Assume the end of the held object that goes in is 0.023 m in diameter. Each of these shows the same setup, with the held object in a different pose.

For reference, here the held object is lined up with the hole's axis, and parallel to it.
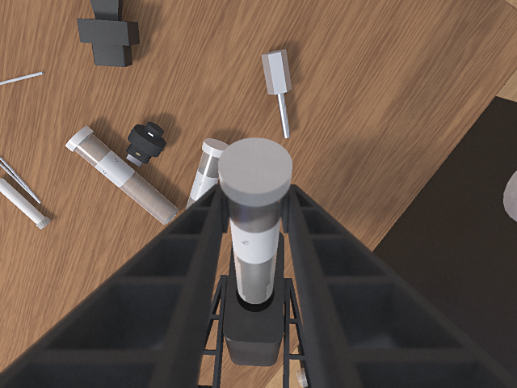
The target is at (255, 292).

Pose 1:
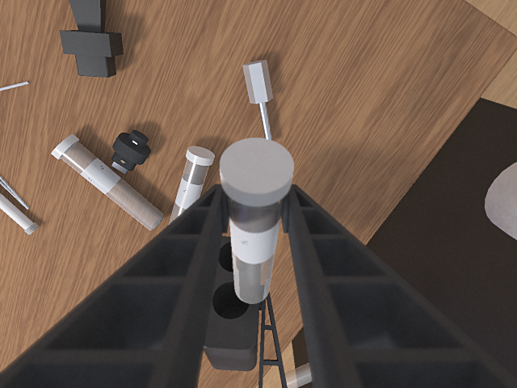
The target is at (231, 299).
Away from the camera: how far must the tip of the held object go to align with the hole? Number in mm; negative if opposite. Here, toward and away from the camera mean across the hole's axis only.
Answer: -0.2

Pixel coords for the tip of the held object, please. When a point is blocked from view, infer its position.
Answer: (252, 287)

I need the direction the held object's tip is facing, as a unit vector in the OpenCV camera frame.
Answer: [-0.03, 0.60, 0.80]

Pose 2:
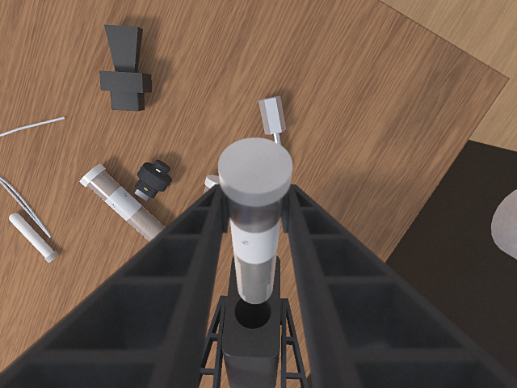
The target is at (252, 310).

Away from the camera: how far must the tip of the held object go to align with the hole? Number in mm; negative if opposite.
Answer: -1.4

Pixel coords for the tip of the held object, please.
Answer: (255, 287)

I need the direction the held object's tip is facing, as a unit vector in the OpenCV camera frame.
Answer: [-0.01, 0.60, 0.80]

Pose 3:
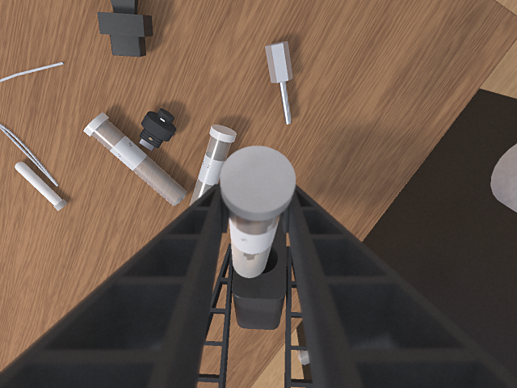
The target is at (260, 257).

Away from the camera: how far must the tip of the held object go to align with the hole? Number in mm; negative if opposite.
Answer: 12.8

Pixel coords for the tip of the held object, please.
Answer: (249, 261)

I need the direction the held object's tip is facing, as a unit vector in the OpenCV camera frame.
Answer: [-0.05, 0.43, 0.90]

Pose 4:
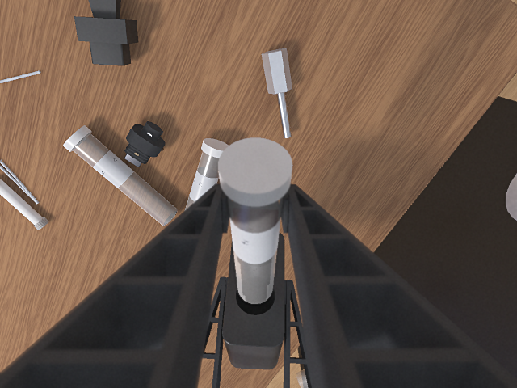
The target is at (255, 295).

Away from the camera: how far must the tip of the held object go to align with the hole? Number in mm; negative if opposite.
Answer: -2.7

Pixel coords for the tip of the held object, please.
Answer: (255, 287)

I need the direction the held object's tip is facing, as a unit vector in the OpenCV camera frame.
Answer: [-0.01, 0.60, 0.80]
